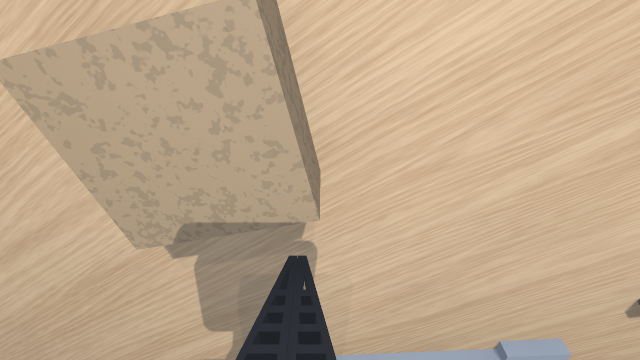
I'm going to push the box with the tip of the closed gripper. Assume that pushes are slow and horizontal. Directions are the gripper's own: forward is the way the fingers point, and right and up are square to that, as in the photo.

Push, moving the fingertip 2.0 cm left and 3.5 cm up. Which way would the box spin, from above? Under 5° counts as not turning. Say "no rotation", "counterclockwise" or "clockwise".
no rotation

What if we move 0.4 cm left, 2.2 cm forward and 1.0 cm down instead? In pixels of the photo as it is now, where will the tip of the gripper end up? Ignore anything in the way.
(294, 239)
